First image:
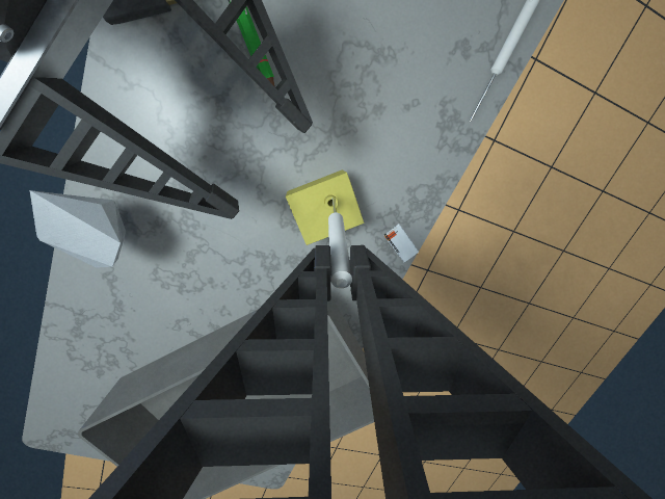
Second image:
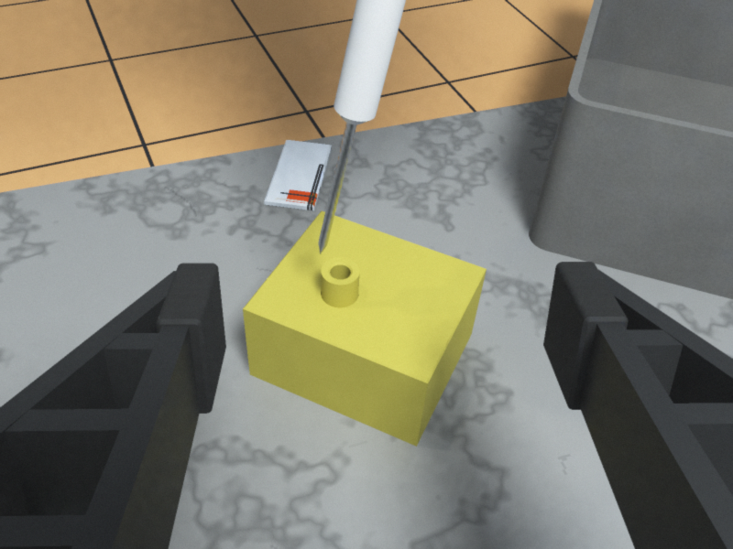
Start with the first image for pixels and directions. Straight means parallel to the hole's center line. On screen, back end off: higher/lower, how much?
Lower, 10°
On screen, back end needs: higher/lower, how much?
Higher, 10°
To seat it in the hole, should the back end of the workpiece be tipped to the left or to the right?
right
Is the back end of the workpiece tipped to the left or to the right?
left
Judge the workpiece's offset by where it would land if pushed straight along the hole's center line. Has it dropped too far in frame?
No
